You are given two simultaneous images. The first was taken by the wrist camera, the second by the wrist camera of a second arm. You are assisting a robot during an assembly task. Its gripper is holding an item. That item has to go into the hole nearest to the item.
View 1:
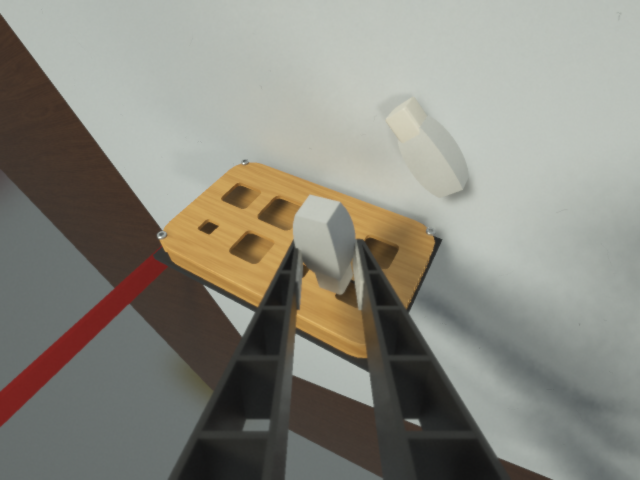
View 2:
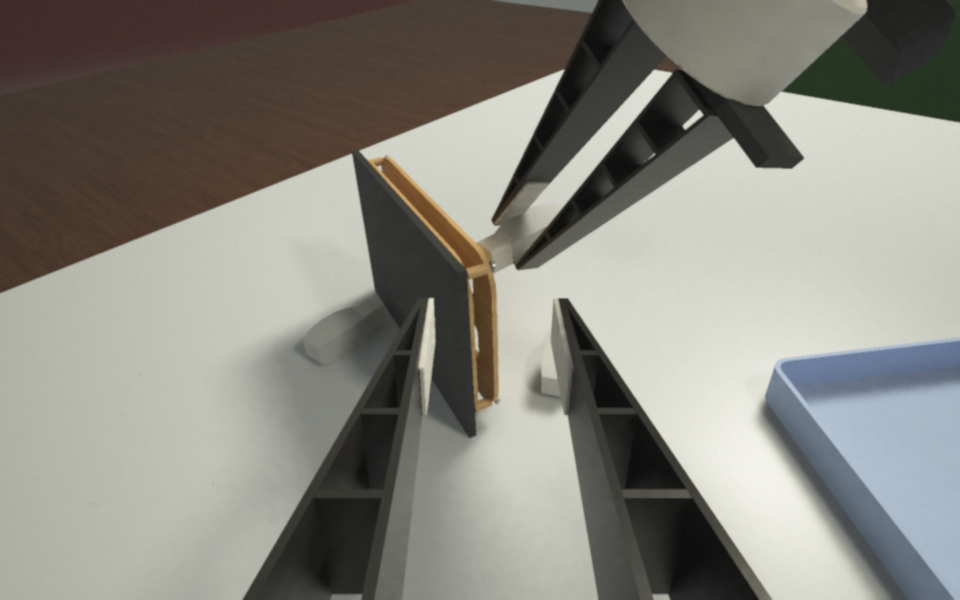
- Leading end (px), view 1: [335, 280]
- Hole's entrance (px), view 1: [352, 292]
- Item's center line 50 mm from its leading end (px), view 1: [318, 210]
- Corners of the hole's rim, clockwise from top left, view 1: [346, 277], [371, 288], [359, 309], [333, 297]
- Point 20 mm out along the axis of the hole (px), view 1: [355, 269]
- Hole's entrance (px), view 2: [471, 279]
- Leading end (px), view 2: [484, 258]
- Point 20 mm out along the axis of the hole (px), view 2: [507, 268]
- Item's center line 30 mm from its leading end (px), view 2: [532, 234]
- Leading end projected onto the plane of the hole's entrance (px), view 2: [463, 264]
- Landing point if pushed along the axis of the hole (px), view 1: [335, 293]
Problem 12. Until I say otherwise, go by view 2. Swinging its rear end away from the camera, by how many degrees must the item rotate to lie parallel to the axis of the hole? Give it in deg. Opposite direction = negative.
-3.5
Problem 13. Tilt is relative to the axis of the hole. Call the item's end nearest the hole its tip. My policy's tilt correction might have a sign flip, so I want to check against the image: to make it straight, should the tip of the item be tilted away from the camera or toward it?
The tip should be tilted away from the camera.
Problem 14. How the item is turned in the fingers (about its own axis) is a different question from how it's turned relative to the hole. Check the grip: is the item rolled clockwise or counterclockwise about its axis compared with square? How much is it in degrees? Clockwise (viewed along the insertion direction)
Clockwise, 28.0°
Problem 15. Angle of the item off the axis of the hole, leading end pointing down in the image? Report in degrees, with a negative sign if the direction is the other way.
9.4
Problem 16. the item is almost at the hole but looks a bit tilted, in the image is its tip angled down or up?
its tip is angled down.
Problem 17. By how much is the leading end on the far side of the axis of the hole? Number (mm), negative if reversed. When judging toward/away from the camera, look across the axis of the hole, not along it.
4
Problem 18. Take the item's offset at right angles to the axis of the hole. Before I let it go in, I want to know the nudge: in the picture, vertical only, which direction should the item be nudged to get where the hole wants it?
Down
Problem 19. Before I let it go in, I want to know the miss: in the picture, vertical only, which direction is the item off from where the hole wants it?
Up
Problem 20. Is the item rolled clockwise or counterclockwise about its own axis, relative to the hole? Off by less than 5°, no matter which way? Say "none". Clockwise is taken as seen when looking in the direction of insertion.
none
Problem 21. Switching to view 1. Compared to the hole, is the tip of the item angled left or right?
Right.
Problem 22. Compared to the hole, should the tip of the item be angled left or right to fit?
Left.
